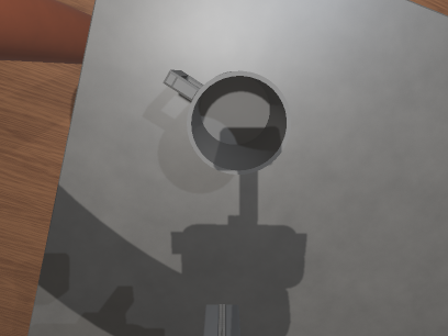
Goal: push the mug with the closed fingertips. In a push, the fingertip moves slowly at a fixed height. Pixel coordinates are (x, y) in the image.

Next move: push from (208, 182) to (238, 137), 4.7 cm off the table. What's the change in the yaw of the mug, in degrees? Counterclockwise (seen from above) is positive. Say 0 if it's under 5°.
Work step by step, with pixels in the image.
In the image, it goes mostly up.
The center of mass is at (231, 112).
The push's line passes right of the center of mass.
Pushing up, right of the center of mass, turns it counterclockwise.
Answer: 24
